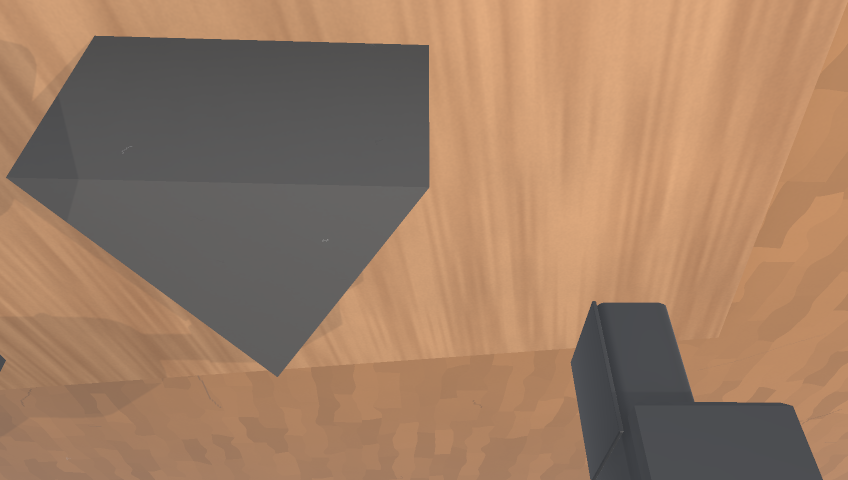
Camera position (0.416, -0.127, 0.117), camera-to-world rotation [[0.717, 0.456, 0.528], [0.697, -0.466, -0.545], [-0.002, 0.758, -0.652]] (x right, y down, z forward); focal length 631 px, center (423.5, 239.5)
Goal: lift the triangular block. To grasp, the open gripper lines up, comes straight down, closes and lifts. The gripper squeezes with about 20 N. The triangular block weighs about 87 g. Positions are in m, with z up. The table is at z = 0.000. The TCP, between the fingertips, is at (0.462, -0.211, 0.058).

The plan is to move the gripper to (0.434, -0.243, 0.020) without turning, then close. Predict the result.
A finger hits the triangular block on the way in.

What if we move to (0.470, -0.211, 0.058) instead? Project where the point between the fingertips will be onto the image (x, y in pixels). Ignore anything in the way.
(314, 348)

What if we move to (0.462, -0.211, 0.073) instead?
(265, 412)

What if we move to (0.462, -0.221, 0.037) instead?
(266, 262)

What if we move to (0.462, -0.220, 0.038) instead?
(267, 265)

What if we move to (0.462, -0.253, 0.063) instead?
(158, 431)

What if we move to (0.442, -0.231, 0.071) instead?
(86, 399)

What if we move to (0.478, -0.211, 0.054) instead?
(350, 343)

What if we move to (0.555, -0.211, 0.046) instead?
(580, 426)
